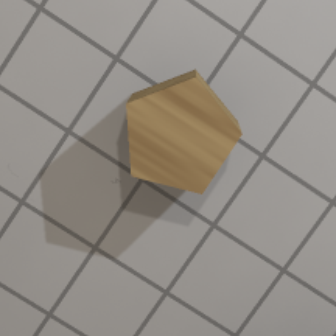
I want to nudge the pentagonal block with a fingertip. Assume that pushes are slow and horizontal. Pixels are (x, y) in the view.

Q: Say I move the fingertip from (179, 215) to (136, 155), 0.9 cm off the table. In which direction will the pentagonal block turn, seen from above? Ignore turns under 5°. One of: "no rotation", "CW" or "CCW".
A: CW
